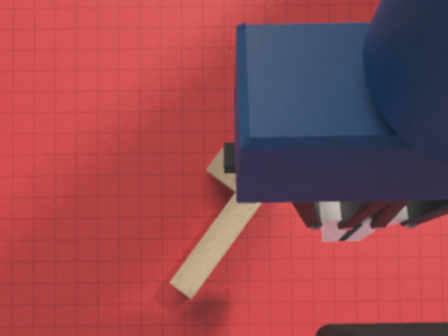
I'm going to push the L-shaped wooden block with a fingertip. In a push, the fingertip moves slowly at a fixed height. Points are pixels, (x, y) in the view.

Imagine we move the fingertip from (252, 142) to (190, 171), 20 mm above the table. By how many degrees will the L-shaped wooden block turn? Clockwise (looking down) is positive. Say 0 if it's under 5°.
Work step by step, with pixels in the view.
In the view, it goes mostly left.
The center of mass is at (223, 219).
The push's line passes above the center of mass.
Pushing left, above the center of mass, turns it counterclockwise.
Answer: -36
